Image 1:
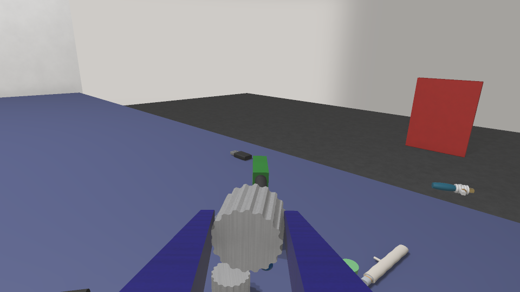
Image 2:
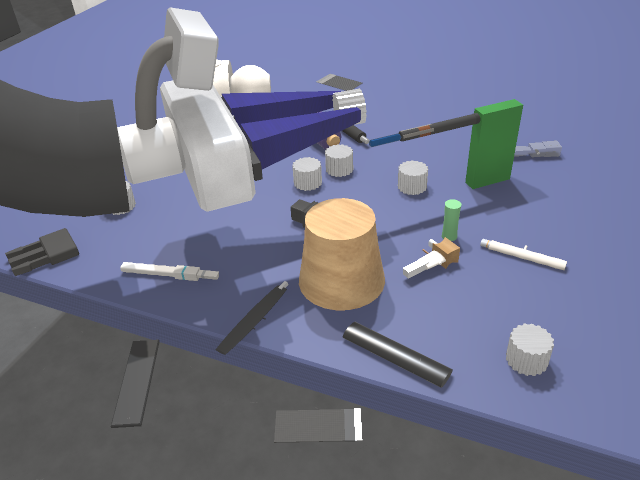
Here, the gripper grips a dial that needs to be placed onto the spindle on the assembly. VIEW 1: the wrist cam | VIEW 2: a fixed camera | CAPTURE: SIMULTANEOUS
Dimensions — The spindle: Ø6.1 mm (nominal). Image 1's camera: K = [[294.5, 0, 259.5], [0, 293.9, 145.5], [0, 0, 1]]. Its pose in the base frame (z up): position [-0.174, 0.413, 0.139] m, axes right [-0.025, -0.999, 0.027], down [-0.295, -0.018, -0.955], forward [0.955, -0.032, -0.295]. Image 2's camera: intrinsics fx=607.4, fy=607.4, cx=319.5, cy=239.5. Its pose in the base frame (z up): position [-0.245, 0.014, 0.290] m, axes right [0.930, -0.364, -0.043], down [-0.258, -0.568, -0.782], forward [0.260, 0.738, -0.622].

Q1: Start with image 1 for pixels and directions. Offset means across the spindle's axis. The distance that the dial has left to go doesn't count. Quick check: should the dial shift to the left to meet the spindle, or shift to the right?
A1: It should shift to the right.
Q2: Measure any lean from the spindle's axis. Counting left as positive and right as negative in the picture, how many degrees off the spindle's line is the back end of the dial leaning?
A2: 9.0°
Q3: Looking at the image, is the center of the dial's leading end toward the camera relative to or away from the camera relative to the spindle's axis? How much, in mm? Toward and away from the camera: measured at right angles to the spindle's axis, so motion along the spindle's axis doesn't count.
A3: toward, 31.6 mm
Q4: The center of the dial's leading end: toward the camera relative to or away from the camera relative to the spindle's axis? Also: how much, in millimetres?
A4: toward, 31.6 mm
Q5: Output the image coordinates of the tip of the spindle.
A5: (266, 267)
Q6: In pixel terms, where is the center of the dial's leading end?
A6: (254, 212)
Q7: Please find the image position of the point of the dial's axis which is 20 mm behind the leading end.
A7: (245, 241)
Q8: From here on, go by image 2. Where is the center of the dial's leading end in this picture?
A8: (361, 105)
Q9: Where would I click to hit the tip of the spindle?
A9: (369, 143)
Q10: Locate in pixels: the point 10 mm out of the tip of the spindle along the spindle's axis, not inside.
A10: (358, 146)
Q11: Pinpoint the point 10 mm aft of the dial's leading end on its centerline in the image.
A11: (349, 108)
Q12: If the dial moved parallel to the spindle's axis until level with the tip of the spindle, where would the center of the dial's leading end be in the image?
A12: (366, 104)
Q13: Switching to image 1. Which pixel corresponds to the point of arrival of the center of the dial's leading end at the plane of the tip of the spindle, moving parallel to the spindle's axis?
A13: (253, 207)
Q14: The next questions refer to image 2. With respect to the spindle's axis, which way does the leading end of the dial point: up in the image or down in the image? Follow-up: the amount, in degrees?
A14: down, 2.7°
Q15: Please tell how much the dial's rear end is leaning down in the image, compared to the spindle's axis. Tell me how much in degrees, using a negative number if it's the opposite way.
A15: -2.7
